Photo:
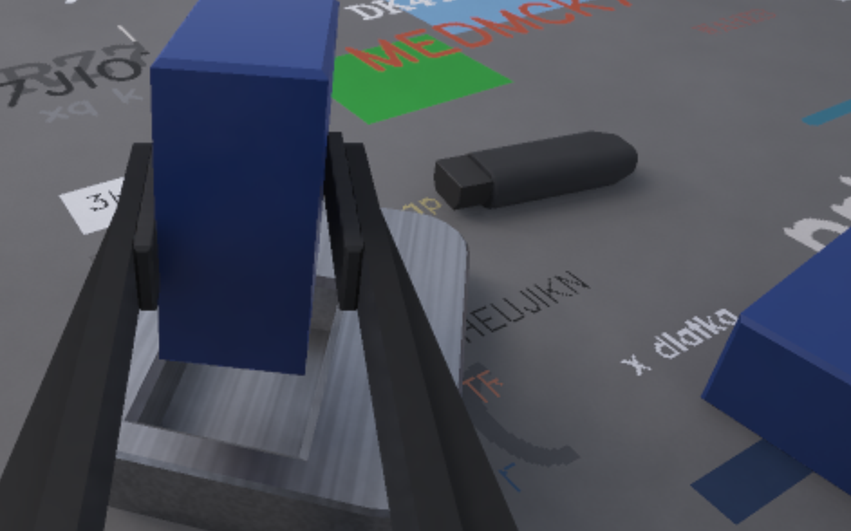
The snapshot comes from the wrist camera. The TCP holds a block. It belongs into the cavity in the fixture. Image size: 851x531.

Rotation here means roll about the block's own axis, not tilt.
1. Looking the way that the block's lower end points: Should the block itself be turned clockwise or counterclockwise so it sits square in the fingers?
counterclockwise
